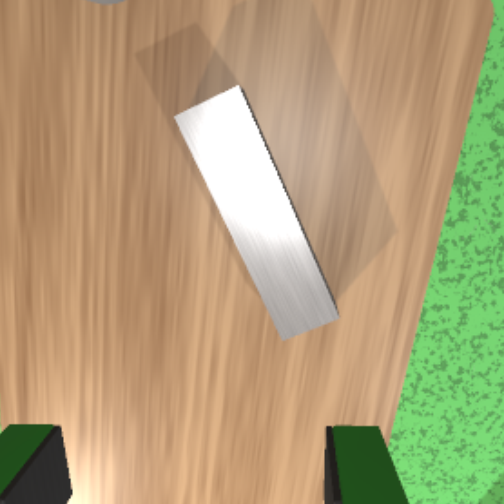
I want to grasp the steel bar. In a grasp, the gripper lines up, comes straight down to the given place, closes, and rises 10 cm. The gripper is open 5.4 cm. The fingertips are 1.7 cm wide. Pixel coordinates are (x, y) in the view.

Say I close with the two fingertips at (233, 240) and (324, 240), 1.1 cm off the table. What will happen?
It swings in the fingers, since they grip too far from its center of mass.
